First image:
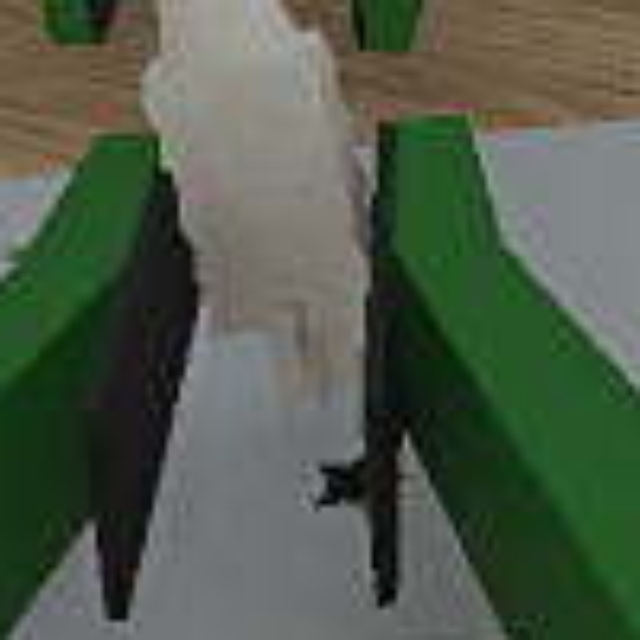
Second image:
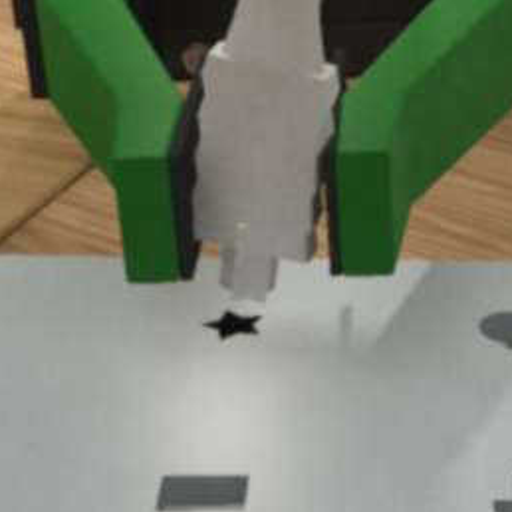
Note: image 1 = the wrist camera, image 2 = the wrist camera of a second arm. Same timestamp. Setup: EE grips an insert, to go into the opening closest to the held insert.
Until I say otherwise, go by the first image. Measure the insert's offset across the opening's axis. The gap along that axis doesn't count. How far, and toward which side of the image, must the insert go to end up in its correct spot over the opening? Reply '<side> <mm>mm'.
right 1.5mm
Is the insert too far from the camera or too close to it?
Too far from the camera, by 4.0 mm.
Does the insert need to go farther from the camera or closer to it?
Closer to the camera, by 4.0 mm.
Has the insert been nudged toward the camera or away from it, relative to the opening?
Away from it
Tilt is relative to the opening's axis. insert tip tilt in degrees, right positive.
7
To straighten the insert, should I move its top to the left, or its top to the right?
Top to the right
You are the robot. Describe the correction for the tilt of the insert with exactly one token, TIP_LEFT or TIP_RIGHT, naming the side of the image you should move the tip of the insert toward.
TIP_LEFT
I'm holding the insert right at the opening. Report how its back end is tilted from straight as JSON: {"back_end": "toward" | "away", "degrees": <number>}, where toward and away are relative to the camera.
{"back_end": "away", "degrees": 2}
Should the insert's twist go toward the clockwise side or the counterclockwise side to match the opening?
counterclockwise
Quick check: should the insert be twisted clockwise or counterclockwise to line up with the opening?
counterclockwise
